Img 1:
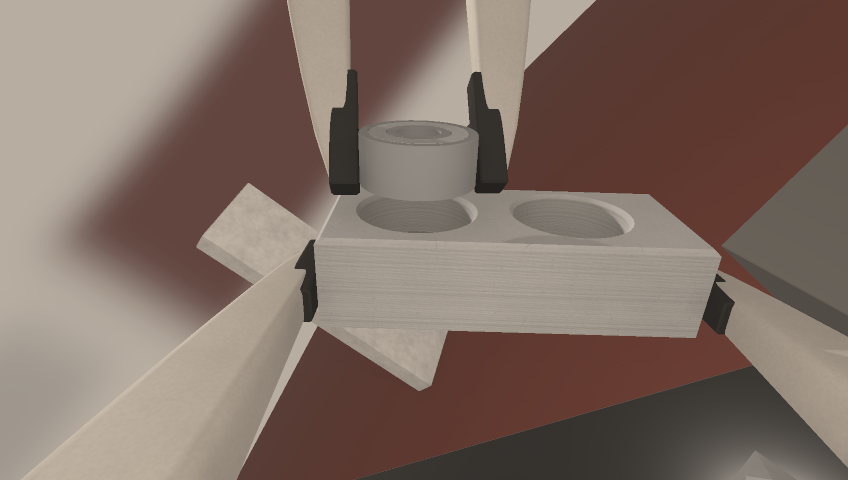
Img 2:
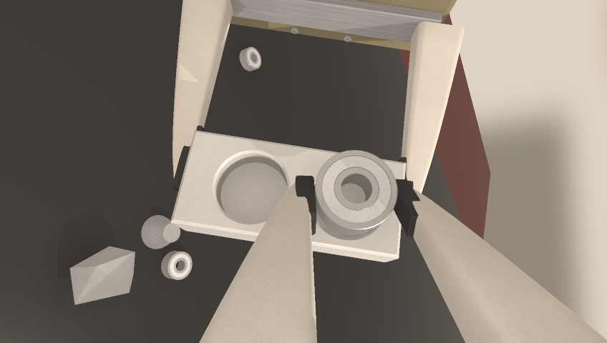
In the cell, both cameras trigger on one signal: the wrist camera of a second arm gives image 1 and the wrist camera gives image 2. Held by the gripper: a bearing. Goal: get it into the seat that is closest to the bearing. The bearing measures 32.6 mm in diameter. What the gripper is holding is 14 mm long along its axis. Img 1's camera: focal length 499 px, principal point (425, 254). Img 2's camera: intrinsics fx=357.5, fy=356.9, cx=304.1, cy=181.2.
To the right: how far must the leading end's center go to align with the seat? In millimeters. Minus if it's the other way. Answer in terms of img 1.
0

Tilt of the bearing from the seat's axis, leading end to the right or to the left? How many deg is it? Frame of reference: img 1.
0°

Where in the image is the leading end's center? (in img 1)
(417, 181)

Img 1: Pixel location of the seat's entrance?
(417, 209)

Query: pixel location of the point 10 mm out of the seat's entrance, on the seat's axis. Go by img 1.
(417, 175)

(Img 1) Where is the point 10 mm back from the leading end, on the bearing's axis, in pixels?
(418, 146)

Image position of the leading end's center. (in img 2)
(351, 197)

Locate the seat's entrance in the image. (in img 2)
(348, 201)

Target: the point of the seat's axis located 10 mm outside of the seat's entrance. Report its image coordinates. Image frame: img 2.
(351, 196)

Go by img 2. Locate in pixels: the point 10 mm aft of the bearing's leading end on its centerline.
(354, 191)

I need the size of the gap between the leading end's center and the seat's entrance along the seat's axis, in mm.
8 mm

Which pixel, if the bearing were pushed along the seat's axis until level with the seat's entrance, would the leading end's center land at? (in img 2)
(348, 201)

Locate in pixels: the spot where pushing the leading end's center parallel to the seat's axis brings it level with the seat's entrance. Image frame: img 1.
(417, 209)
